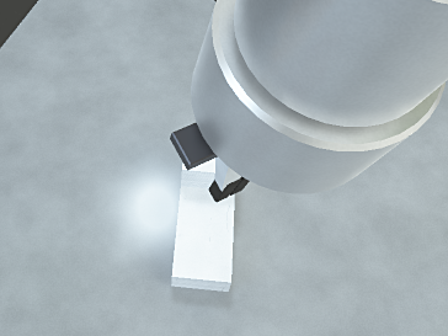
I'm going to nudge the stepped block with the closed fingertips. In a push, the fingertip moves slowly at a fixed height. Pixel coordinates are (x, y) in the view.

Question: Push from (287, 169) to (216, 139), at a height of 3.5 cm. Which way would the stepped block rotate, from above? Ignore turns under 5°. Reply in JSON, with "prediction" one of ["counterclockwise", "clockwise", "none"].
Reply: {"prediction": "counterclockwise"}
